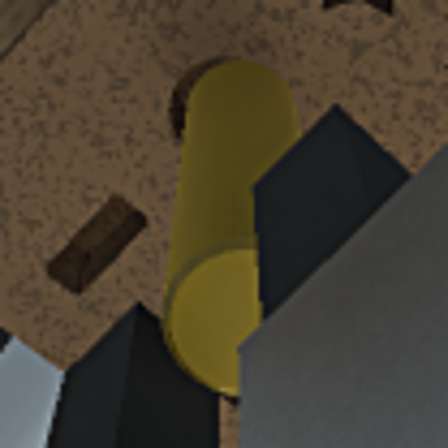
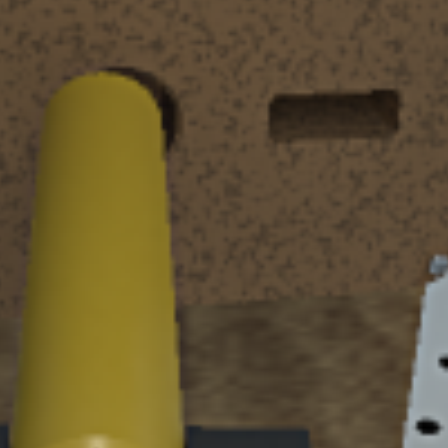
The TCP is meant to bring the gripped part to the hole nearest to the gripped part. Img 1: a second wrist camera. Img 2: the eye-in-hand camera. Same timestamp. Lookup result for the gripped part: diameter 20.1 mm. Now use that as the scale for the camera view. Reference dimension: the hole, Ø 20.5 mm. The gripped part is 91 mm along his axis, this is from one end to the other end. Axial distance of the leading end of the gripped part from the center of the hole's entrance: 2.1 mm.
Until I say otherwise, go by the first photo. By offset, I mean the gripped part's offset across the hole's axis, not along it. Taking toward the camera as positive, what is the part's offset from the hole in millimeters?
1.3 mm

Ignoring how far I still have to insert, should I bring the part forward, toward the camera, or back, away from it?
I should bring it back.

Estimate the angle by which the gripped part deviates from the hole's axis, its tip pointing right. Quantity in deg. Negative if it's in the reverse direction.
-1

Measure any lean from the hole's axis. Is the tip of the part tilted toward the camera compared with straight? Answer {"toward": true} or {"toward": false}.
{"toward": false}

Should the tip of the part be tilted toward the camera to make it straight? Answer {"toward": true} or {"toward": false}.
{"toward": true}

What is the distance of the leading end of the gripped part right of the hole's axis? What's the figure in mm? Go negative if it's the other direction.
3.3
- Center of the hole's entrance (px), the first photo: [223, 113]
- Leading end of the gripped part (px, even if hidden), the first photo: [241, 112]
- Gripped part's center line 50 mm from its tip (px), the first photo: [244, 202]
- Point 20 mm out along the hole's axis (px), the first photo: [219, 155]
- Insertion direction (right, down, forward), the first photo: [-0.01, -0.29, 0.96]
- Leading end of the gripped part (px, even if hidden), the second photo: [102, 123]
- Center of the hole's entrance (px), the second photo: [118, 127]
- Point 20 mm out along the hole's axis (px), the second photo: [132, 180]
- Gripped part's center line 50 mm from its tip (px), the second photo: [99, 294]
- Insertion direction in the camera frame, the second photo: [-0.10, -0.52, 0.85]
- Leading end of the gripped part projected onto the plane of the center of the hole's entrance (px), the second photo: [101, 118]
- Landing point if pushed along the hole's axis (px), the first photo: [241, 107]

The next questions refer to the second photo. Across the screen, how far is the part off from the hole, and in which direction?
2.6 mm to the left

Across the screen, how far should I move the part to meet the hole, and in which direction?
2.6 mm to the right

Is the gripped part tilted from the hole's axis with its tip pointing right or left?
Right

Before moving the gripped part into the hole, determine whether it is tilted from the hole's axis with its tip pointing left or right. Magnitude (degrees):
Right, 6°
